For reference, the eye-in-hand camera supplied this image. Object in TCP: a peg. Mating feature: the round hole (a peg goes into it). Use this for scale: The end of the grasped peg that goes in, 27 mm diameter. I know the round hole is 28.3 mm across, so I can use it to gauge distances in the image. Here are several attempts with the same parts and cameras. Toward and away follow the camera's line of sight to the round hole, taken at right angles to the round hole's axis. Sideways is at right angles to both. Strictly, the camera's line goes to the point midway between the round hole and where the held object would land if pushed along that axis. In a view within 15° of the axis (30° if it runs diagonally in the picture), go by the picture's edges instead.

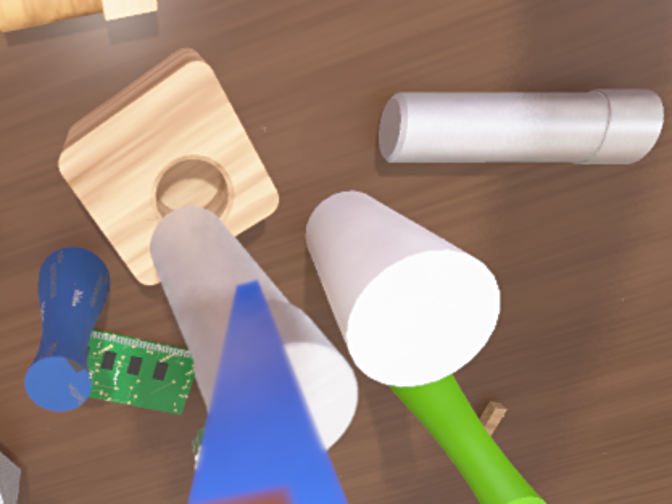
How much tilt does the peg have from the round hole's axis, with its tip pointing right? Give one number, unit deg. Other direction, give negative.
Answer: -6

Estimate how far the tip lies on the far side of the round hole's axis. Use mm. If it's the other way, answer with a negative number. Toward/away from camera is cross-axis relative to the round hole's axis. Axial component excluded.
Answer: 3.7

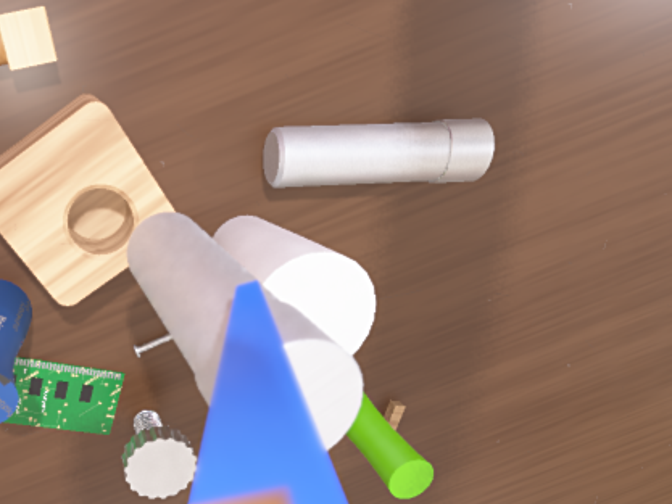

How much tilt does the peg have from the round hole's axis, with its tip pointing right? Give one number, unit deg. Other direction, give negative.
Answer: -4

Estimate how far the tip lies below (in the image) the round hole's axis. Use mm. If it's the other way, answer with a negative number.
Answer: -5.0

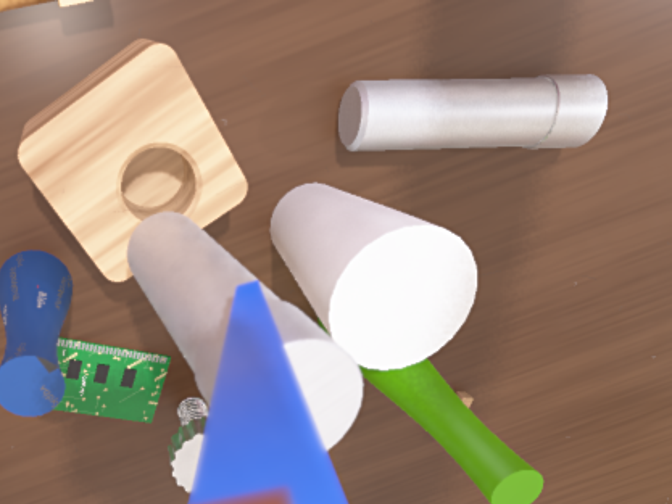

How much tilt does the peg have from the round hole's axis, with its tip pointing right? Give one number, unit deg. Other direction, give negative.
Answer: -5

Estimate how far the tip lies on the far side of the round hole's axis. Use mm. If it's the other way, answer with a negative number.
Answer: 10.7

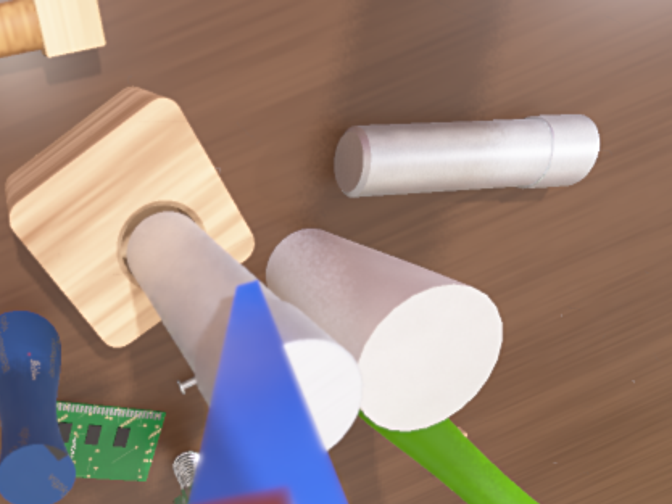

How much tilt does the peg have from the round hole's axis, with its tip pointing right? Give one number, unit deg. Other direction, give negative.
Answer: 0

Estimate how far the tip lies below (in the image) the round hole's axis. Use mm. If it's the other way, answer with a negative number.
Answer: 0.0
